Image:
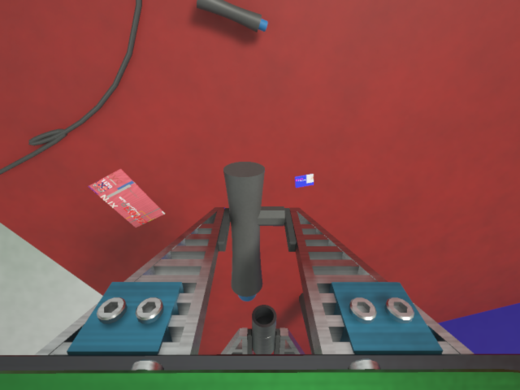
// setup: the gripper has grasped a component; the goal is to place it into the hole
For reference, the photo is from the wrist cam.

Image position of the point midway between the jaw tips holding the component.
(257, 211)
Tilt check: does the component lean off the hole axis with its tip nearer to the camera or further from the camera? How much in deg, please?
0 degrees
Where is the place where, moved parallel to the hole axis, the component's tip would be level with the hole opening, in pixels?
(247, 308)
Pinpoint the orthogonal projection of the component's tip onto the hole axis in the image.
(264, 301)
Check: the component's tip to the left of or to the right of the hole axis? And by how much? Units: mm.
left, 7.9 mm
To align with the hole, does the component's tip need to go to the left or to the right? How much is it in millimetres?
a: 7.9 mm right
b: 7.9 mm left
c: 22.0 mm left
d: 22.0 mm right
a
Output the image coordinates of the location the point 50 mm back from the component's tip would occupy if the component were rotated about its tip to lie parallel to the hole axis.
(245, 199)
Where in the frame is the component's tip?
(247, 294)
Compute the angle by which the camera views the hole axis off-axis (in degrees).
35 degrees
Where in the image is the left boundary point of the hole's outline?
(254, 315)
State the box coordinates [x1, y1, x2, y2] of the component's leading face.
[238, 287, 255, 301]
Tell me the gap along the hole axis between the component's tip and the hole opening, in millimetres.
10.1 mm
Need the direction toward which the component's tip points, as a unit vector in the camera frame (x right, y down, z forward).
[-0.01, 0.88, 0.47]
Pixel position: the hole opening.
(264, 315)
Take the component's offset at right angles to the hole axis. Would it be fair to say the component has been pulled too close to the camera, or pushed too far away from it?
pushed
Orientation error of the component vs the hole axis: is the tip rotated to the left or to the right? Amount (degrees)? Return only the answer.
0 degrees
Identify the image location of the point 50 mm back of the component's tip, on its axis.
(244, 199)
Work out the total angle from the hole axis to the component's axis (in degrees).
0 degrees
